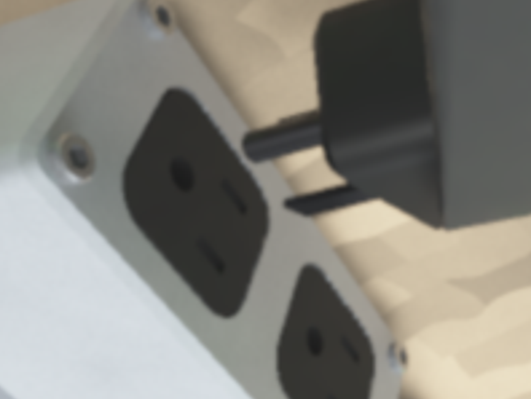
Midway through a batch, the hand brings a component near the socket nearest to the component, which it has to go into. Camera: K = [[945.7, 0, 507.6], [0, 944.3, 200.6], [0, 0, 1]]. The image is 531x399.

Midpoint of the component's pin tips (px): (271, 160)
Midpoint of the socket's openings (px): (204, 201)
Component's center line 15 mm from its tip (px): (363, 135)
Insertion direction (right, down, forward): [-0.94, 0.21, 0.28]
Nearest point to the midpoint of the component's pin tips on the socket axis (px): (275, 184)
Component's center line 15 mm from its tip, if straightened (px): (362, 136)
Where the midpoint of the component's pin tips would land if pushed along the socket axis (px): (201, 178)

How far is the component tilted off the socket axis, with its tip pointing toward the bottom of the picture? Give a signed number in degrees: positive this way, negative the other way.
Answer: +1

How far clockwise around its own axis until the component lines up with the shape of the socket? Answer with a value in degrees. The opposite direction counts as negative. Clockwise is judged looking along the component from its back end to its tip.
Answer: +31

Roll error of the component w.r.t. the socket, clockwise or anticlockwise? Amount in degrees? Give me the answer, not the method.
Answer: Anticlockwise, 31°
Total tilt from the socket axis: 1°
